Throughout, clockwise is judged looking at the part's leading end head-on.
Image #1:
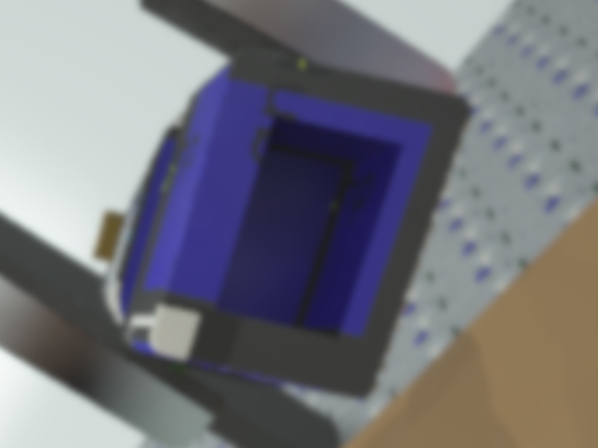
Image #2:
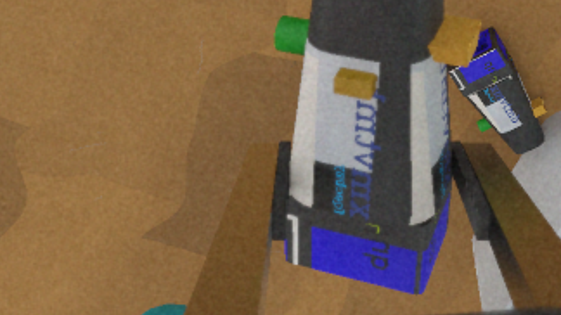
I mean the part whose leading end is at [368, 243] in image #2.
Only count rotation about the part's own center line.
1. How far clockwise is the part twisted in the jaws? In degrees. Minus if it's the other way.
-20

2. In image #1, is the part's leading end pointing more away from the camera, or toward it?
toward
